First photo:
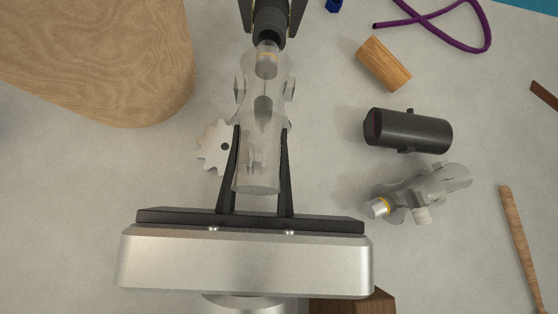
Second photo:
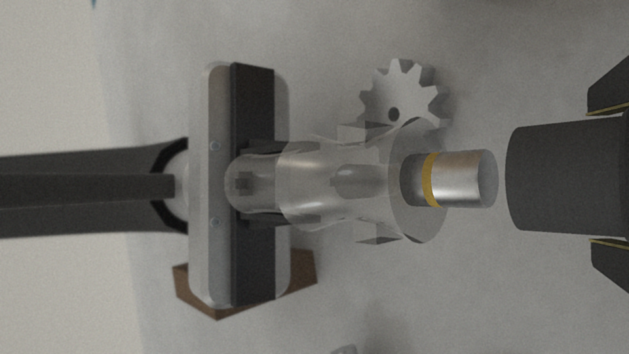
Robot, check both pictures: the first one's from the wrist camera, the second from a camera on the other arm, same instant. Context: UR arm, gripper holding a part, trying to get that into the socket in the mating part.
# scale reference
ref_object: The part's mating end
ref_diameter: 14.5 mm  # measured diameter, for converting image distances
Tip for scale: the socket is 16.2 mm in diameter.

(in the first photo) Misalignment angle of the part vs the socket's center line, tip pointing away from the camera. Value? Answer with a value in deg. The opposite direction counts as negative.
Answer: 0
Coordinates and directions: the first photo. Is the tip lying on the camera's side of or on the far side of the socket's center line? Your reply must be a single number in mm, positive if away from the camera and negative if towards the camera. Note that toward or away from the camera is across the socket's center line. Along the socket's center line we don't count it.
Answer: -0.1
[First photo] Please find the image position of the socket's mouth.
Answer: (269, 40)
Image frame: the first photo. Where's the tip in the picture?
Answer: (268, 48)
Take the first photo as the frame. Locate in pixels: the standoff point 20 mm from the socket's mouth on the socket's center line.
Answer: (267, 62)
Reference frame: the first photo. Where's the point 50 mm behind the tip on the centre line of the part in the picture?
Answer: (262, 111)
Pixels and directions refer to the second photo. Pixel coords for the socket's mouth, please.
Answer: (522, 178)
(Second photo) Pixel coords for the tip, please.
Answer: (488, 178)
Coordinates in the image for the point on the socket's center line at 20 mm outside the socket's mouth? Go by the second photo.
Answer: (439, 180)
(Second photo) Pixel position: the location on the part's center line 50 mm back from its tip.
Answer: (333, 181)
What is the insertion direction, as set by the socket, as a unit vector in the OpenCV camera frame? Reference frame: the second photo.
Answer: [0.72, -0.02, -0.70]
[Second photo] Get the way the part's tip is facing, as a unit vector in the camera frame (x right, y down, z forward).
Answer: [0.71, -0.02, -0.70]
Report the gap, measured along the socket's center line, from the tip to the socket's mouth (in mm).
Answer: 7.3 mm
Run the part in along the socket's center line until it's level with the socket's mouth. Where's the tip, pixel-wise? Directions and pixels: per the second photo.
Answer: (522, 177)
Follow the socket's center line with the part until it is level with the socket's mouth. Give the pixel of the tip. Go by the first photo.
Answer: (268, 40)
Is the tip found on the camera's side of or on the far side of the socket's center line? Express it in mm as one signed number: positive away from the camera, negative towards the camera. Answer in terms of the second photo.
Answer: -0.1
